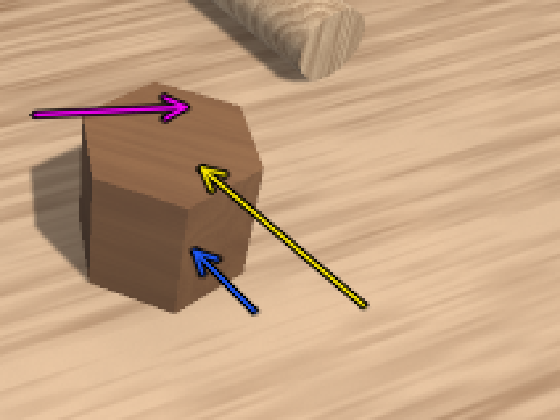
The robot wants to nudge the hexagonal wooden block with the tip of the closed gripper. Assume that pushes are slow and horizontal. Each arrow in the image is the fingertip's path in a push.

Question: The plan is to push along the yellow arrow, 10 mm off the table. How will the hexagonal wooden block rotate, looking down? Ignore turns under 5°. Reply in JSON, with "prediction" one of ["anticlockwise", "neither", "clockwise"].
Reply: {"prediction": "anticlockwise"}
